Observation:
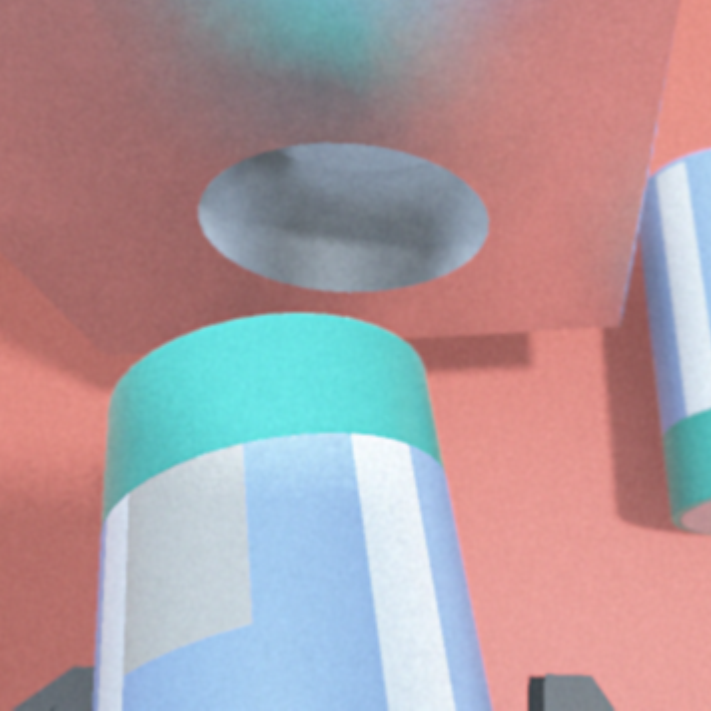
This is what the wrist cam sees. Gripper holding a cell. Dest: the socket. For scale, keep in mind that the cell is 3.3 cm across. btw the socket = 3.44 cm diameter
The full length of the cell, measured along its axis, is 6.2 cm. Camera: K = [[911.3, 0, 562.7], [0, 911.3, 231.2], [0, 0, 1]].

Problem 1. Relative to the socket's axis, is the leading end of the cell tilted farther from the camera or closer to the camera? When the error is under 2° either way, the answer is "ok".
farther

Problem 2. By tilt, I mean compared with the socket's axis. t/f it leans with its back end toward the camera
true

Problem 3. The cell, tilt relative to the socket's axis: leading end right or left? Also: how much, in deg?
left, 9°

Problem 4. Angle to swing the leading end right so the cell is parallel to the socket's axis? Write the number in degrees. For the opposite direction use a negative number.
9
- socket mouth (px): (348, 227)
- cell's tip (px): (275, 401)
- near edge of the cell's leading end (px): (273, 311)
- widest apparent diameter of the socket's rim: 290 px
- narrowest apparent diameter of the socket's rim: 148 px
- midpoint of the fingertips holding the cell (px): (334, 688)
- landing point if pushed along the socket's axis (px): (291, 230)
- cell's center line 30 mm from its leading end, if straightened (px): (246, 708)
